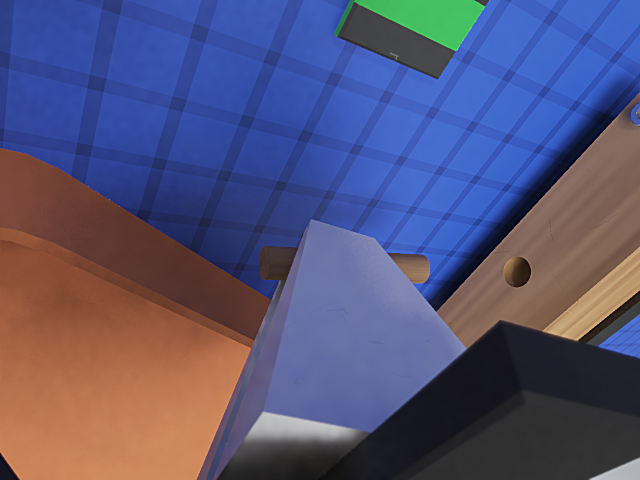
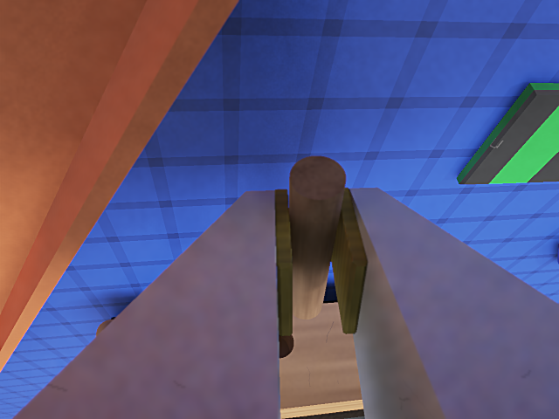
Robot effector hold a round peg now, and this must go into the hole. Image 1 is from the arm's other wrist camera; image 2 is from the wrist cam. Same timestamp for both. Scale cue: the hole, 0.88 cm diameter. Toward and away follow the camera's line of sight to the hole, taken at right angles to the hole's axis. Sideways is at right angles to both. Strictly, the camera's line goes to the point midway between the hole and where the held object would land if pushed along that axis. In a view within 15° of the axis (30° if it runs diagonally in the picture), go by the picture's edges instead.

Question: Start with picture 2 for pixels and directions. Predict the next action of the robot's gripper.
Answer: Swing the round peg's tail end 7.5° right, pivoting on its tip. Shift the round peg 1.9 mm left and 3.0 mm away from the camera. Then guide it straight in.
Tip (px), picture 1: [420, 268]
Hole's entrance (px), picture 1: [516, 271]
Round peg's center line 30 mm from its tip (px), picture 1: [303, 264]
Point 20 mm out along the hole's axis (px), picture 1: [470, 265]
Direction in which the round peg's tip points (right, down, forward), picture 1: [0.90, 0.06, 0.44]
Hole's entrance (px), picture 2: [278, 342]
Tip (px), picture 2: [305, 302]
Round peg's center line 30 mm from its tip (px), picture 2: [313, 216]
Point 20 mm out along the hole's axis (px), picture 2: [288, 318]
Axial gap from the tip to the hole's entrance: 40.3 mm
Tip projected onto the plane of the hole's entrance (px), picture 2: [280, 354]
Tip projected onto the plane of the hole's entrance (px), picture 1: [524, 281]
